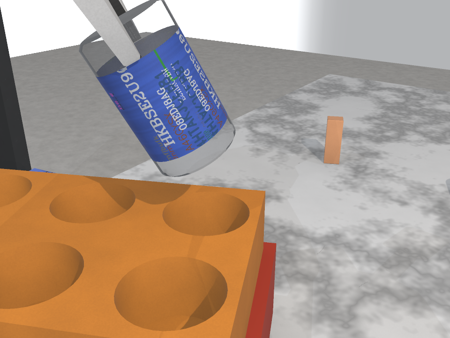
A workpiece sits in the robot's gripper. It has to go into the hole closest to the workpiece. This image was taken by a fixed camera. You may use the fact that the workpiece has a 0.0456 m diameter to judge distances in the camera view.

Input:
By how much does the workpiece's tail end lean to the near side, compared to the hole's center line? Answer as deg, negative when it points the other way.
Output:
4
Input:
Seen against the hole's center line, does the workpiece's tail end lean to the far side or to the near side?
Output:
near side
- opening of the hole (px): (206, 212)
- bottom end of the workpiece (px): (198, 151)
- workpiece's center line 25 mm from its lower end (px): (174, 112)
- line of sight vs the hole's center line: 60 deg
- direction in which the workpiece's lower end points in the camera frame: [0.46, 0.77, 0.44]
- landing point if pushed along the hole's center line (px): (200, 213)
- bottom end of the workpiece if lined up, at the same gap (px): (204, 150)
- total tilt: 28 deg
